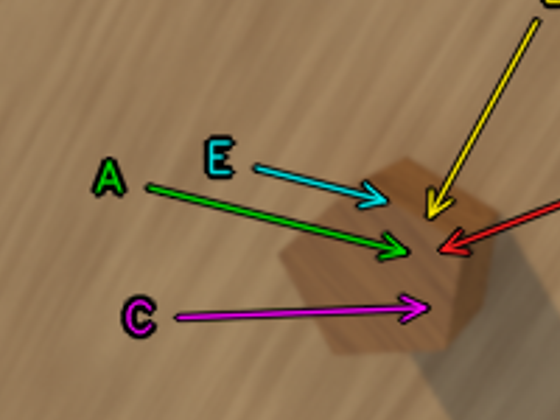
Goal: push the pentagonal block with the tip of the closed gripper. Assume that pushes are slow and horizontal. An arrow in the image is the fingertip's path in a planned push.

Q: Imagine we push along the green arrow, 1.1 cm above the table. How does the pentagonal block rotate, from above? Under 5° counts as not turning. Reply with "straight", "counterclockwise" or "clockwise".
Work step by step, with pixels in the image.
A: The push goes from (149, 187) to (404, 251).
In the image, it goes mostly right.
The center of mass is at (399, 259). Projected to the push's height, it's at (407, 253).
The push's line passes through the center of mass.
Pushing right, through the center of mass, slides it with almost no turn.
Answer: straight
